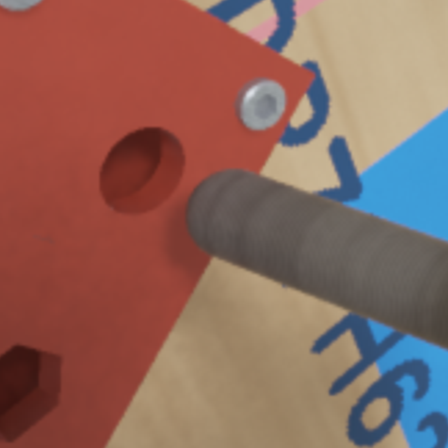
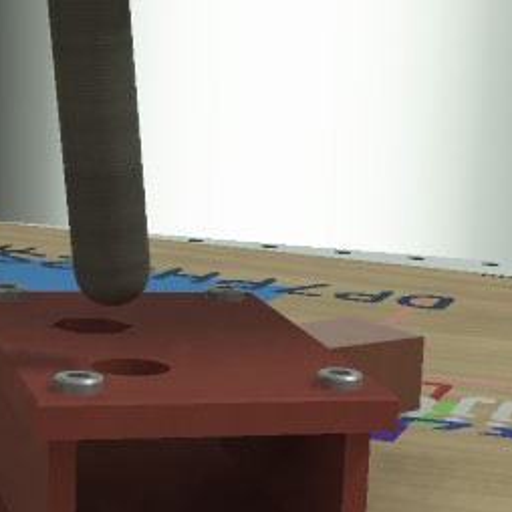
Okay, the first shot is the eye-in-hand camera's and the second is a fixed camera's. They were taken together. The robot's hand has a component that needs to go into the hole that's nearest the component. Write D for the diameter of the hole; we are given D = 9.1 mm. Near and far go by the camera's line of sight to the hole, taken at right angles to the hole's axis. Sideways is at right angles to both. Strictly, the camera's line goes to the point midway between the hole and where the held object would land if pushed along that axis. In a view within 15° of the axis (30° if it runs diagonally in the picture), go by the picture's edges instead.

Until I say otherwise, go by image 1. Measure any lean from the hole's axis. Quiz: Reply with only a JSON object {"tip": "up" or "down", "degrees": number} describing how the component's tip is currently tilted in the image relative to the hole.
{"tip": "down", "degrees": 8}
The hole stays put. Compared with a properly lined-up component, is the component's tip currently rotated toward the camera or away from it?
The tip is rotated 6° toward the camera.
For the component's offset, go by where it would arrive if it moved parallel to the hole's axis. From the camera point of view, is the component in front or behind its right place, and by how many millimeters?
Behind, 1.9 mm
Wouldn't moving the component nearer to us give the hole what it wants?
Yes
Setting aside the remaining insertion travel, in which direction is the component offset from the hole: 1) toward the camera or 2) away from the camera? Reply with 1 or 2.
2
